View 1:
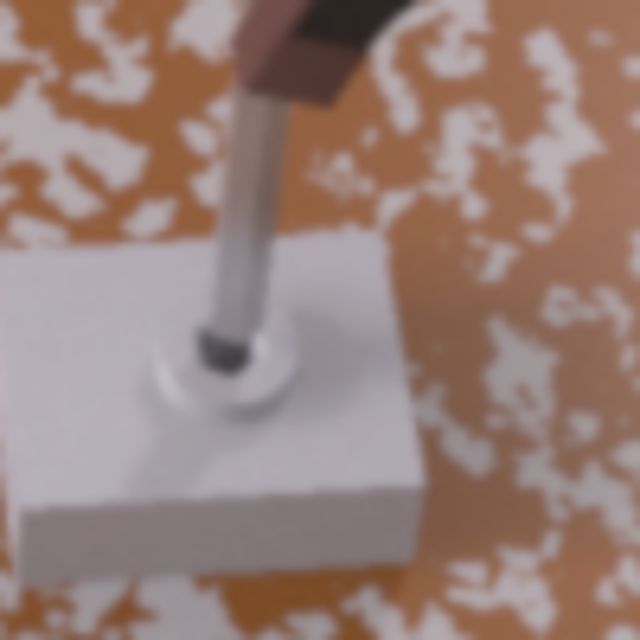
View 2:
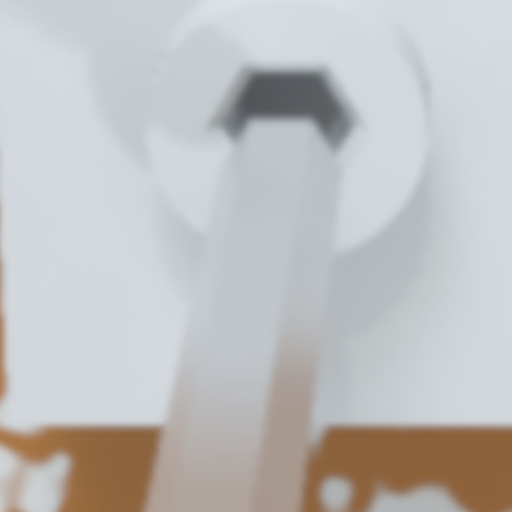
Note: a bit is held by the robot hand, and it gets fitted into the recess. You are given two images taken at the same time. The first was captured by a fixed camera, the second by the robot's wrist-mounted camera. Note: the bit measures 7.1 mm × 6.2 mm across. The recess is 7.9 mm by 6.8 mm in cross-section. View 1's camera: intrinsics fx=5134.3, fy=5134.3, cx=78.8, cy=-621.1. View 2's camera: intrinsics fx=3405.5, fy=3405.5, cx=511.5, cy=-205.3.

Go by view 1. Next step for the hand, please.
It's lined up and straight, so push it straight in.
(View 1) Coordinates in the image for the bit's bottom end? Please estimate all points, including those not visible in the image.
(234, 321)
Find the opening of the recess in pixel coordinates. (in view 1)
(228, 345)
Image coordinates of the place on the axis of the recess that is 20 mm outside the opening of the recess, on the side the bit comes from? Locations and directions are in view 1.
(240, 242)
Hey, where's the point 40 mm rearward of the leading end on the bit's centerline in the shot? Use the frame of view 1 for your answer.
(259, 110)
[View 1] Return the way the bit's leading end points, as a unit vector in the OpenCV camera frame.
[-0.05, 0.72, 0.69]
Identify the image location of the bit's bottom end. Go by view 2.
(282, 166)
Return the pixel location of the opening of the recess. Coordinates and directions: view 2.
(286, 131)
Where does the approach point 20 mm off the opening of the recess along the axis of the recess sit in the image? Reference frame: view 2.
(262, 272)
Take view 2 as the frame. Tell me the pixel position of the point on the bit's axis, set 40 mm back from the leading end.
(224, 498)
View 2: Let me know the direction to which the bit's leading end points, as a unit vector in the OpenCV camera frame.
[0.00, -0.28, 0.96]
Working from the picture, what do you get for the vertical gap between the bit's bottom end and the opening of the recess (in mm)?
4.6 mm
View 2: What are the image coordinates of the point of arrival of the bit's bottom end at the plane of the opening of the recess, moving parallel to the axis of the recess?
(287, 136)
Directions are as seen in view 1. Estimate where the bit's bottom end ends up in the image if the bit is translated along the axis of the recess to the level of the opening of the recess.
(231, 344)
